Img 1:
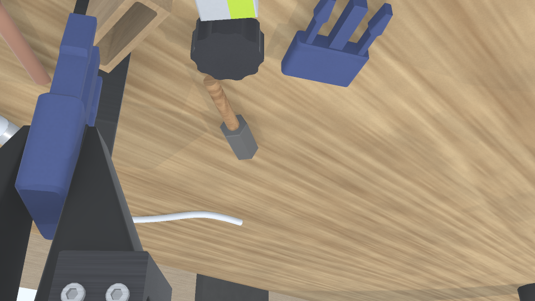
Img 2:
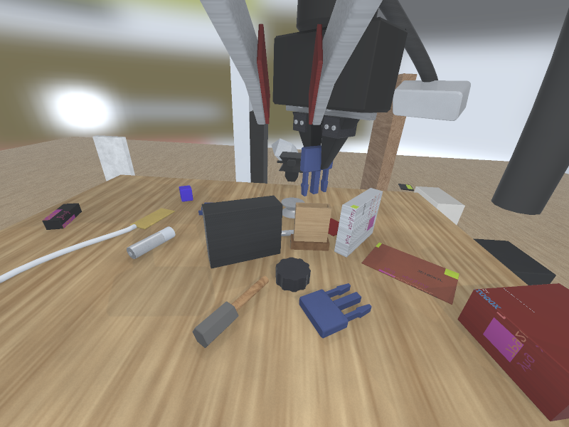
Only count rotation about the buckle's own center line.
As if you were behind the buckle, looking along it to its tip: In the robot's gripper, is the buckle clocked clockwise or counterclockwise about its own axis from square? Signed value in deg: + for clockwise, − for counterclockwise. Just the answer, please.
+13
